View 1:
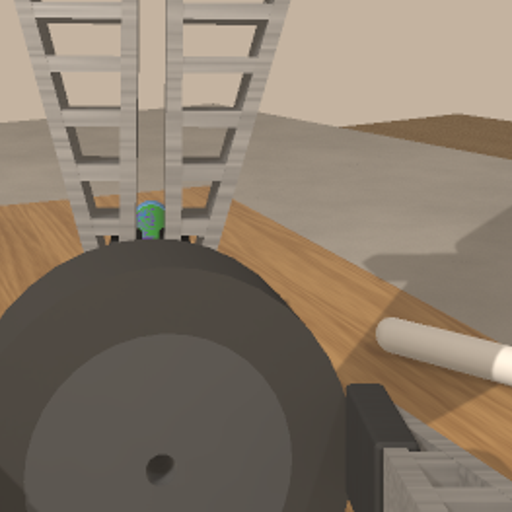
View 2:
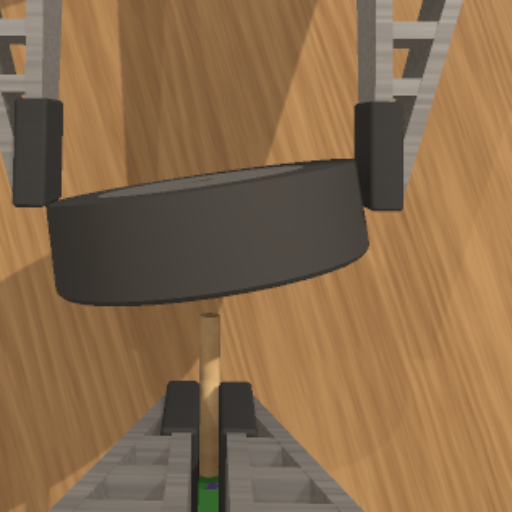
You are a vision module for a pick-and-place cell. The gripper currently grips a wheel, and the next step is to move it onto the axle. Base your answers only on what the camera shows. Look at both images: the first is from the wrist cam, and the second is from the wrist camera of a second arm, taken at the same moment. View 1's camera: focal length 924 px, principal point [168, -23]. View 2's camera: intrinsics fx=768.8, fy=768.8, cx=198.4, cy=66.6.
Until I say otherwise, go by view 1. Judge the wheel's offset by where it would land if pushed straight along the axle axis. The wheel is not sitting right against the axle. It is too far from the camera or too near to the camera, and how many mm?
Too far from the camera, by 0.9 mm.
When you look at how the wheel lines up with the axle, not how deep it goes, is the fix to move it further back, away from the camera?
No
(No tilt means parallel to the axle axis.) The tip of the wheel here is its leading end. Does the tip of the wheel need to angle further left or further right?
Further right
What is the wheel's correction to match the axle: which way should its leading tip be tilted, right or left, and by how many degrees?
Right, 9 degrees
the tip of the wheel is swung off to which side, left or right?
left
